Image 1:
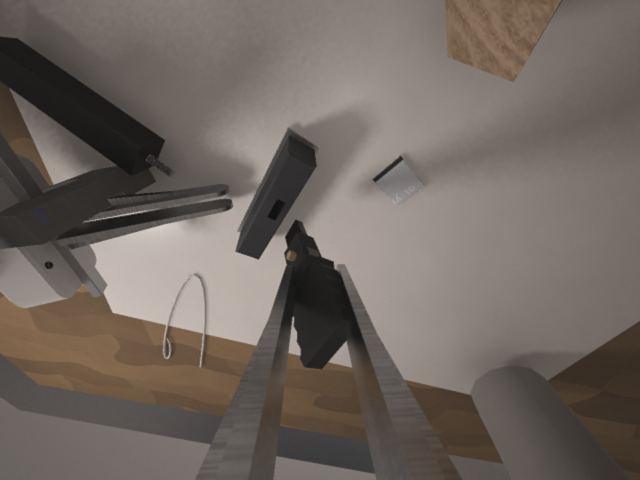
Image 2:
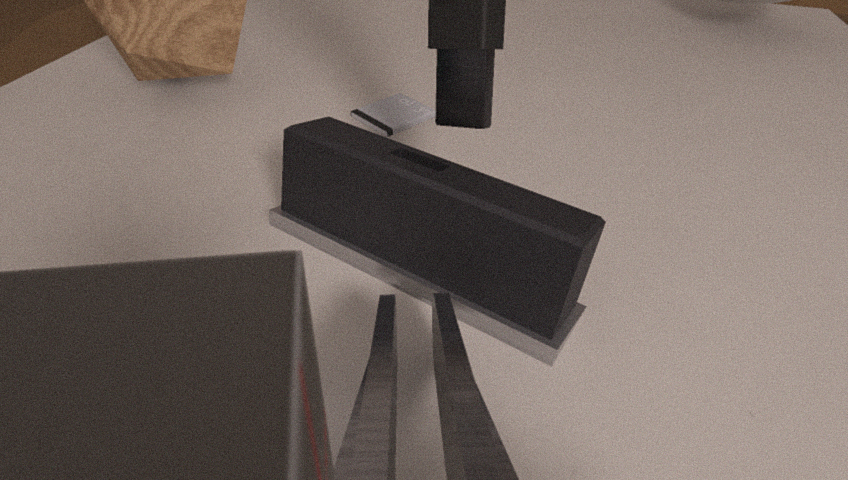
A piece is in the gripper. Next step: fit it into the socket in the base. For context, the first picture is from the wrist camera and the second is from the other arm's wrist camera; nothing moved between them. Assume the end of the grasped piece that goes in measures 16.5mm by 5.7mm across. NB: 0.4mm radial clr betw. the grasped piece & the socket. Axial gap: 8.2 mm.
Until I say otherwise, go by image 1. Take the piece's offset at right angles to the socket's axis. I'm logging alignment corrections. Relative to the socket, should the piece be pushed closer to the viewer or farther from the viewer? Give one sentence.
It should be pushed closer to the viewer.
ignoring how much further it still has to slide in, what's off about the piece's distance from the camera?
it's too far
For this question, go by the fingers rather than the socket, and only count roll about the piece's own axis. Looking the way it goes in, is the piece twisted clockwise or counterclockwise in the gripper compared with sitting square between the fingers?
It's twisted clockwise in the gripper.
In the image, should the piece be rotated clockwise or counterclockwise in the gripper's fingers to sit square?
counterclockwise
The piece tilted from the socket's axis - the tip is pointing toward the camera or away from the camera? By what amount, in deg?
10 degrees away
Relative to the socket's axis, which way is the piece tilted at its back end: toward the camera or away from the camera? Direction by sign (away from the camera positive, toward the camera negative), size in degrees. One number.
-10
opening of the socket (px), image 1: (276, 210)
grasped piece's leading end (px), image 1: (293, 229)
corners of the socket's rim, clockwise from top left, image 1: (277, 198), (286, 202), (275, 220), (266, 217)
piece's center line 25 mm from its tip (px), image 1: (299, 249)
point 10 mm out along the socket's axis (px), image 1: (275, 218)
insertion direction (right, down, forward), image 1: [-0.07, -0.66, 0.75]
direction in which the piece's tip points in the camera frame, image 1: [-0.25, -0.52, 0.82]
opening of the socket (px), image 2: (419, 159)
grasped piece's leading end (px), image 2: (462, 126)
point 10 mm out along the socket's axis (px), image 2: (424, 125)
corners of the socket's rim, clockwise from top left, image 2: (388, 152), (400, 147), (451, 166), (439, 171)
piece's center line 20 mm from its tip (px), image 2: (465, 55)
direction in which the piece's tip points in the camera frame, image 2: [-0.01, 0.95, 0.31]
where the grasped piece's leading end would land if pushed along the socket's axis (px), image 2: (457, 152)
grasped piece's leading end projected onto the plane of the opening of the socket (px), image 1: (293, 222)
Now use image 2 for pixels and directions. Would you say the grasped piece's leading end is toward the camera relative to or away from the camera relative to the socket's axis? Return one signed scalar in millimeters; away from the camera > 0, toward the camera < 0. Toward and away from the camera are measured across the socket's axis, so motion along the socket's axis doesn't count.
12.1
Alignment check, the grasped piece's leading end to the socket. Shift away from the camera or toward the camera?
toward
